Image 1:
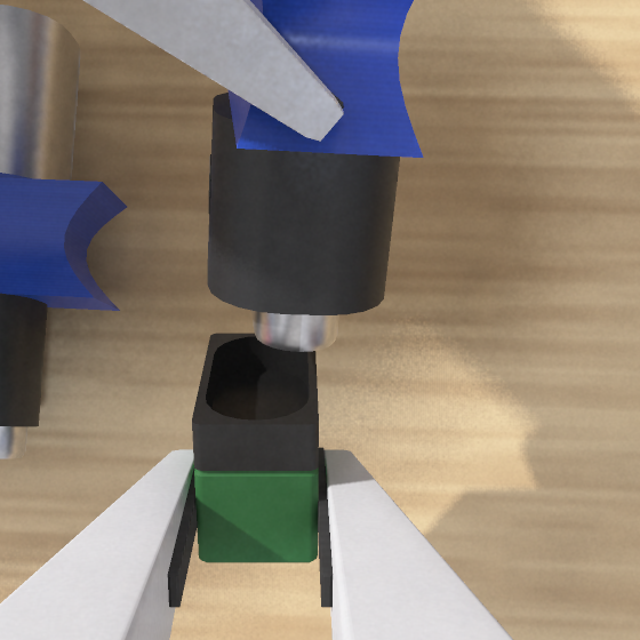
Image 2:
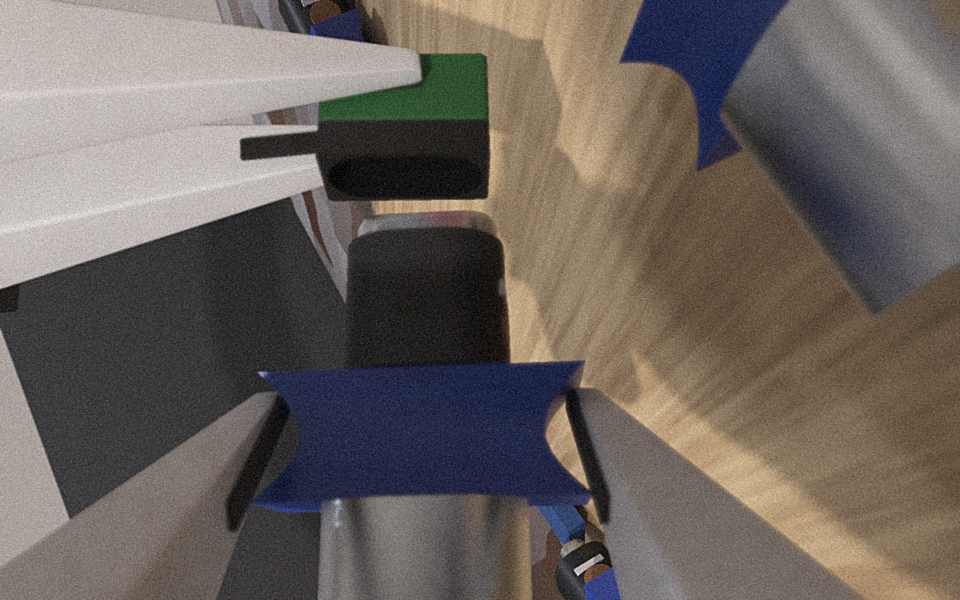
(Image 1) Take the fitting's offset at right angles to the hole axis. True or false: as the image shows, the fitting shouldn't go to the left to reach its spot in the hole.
False

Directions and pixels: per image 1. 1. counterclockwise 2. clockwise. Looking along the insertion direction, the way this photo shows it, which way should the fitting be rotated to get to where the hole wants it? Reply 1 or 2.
2

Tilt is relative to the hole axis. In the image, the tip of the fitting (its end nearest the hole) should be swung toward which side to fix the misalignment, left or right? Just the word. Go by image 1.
right

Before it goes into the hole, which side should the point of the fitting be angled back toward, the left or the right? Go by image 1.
It should be angled back toward the right.

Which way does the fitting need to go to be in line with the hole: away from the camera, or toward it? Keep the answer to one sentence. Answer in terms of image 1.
It needs to go toward the camera.

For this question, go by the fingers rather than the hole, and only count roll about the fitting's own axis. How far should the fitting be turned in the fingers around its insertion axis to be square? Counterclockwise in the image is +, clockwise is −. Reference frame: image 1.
-5°

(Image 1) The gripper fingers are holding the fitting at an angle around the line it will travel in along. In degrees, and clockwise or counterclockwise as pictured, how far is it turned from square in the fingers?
5 degrees, counterclockwise

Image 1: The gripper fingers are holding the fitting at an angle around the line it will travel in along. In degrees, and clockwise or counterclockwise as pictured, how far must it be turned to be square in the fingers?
5 degrees, clockwise
